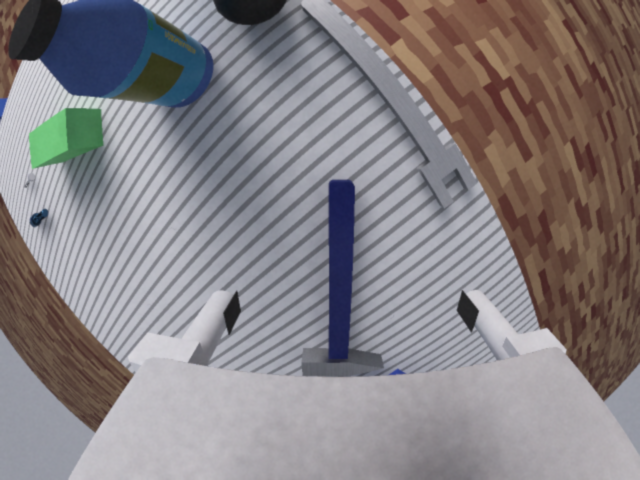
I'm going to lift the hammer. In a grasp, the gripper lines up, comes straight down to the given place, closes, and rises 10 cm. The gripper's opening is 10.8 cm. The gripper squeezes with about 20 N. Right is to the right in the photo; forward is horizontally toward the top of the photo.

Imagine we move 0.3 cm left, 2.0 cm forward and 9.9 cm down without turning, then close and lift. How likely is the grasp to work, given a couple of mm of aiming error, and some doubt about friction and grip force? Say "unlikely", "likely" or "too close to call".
too close to call
